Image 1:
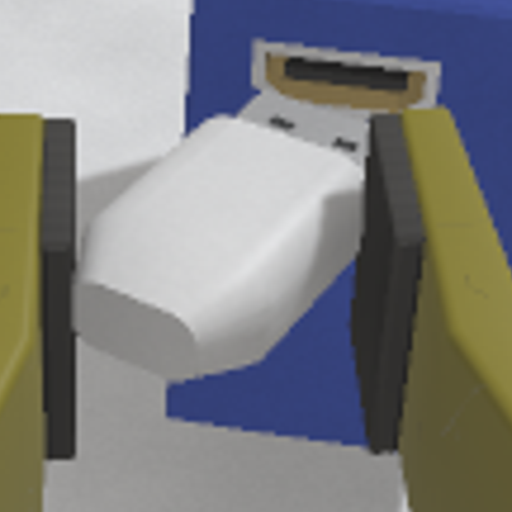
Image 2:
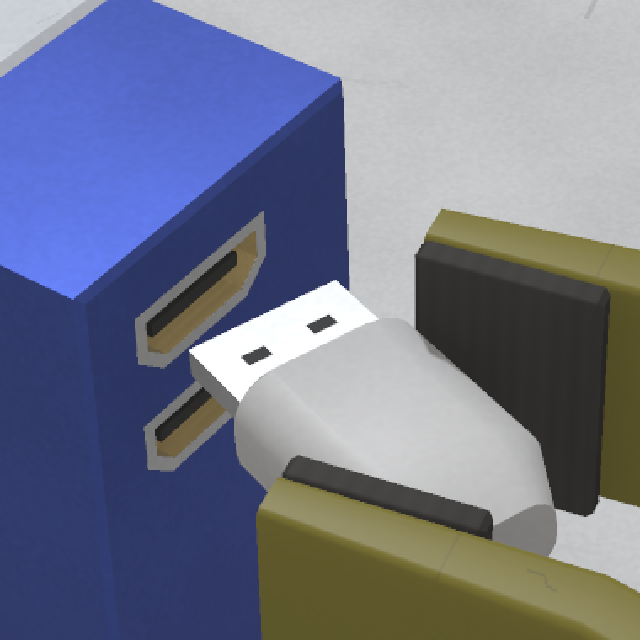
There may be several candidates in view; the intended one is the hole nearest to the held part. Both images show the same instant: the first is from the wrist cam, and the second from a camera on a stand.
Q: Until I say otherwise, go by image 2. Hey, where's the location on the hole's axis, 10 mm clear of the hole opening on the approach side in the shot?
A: (300, 343)
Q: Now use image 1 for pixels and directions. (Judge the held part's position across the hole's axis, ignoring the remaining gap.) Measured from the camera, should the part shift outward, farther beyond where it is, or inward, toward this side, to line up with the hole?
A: Inward
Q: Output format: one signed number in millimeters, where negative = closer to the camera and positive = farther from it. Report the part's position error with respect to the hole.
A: 0.9
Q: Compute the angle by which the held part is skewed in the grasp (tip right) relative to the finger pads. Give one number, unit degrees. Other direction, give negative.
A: 33
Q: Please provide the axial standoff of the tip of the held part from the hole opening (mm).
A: 6.2 mm
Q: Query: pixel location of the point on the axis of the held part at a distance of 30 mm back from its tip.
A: (150, 313)
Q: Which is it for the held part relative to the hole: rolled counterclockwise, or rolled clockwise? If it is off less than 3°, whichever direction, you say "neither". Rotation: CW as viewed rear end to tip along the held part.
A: neither
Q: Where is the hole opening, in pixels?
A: (344, 84)
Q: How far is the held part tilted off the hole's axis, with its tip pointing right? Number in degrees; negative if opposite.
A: 21
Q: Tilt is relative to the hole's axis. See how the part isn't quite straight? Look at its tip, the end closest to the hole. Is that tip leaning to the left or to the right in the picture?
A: Right
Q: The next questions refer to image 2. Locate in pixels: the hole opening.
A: (202, 297)
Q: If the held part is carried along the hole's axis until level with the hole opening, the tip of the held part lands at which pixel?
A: (203, 306)
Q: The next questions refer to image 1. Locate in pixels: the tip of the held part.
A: (334, 132)
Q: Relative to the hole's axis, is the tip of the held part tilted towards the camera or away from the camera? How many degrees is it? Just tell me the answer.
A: Away, 1°
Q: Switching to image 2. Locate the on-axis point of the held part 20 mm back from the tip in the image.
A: (401, 466)
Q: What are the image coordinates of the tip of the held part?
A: (263, 334)
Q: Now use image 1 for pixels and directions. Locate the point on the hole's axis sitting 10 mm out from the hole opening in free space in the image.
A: (330, 150)
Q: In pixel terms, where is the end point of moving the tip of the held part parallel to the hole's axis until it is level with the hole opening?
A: (343, 92)
